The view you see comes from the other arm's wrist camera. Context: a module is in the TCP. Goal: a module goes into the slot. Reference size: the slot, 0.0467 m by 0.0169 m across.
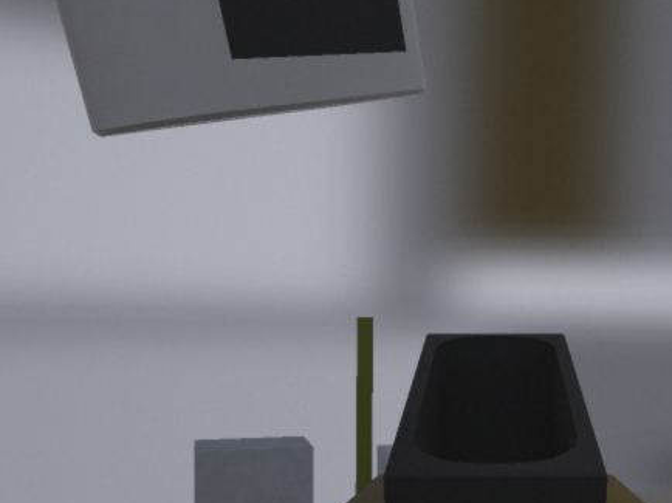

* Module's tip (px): (285, 112)
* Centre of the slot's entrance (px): (495, 385)
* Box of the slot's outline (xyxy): [414, 335, 576, 463]
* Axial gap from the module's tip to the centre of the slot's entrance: 32 mm
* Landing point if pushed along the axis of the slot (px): (304, 380)
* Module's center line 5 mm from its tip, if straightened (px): (282, 65)
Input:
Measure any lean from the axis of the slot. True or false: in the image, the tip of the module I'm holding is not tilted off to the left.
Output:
True
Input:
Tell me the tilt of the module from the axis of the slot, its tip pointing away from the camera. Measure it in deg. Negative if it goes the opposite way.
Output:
0
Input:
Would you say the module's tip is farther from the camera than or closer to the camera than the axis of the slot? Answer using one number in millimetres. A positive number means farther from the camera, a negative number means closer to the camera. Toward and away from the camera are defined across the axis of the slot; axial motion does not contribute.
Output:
+5
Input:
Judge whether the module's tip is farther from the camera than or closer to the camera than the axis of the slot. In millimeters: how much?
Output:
5 mm farther
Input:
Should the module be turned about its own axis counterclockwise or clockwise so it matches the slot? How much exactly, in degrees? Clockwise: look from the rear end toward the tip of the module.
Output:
27° counterclockwise
